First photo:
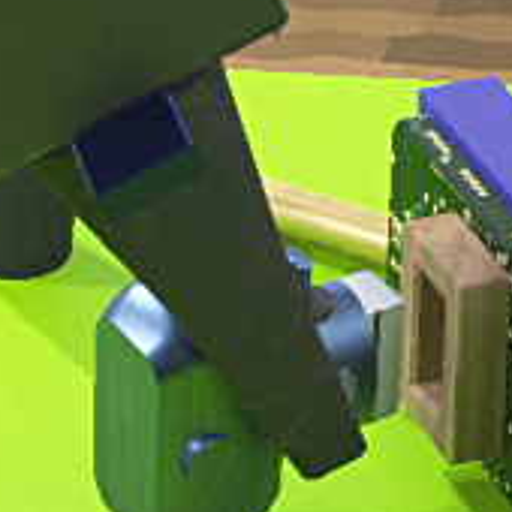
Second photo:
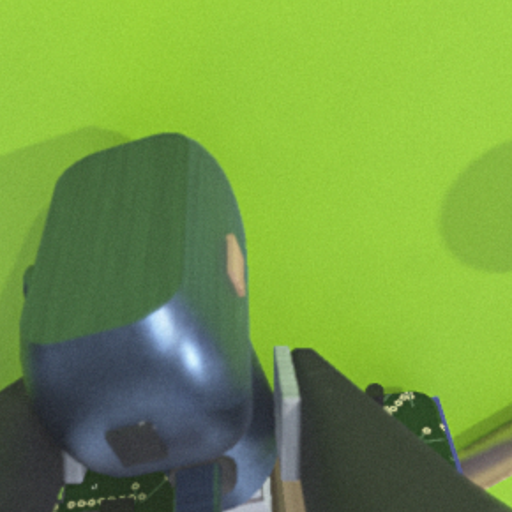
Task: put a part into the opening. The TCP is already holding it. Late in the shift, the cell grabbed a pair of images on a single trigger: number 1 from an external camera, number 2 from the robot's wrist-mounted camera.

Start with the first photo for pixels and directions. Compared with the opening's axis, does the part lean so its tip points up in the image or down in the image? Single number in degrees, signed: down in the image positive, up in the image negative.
-7

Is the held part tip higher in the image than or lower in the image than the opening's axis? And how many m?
higher, 0.002 m

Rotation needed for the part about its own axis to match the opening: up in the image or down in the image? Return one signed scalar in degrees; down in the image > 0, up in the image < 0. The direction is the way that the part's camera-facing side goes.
-3

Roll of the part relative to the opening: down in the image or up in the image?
down

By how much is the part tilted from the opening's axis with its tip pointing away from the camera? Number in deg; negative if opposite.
9

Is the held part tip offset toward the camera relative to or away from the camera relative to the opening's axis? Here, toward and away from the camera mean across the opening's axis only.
toward

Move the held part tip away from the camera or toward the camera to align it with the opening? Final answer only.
away
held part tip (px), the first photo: (385, 341)
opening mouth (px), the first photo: (427, 343)
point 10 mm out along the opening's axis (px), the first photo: (375, 353)
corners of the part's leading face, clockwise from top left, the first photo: (371, 272), (406, 302), (399, 409), (365, 378)
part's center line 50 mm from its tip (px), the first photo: (143, 425)
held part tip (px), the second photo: (239, 465)
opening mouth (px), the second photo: (243, 482)
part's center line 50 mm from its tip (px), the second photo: (122, 246)
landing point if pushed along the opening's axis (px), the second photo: (244, 493)
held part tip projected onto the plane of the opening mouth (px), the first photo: (427, 333)

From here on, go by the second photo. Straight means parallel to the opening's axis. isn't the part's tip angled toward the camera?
yes

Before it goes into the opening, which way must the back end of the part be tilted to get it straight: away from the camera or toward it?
The back end must be tilted 2° toward the camera.
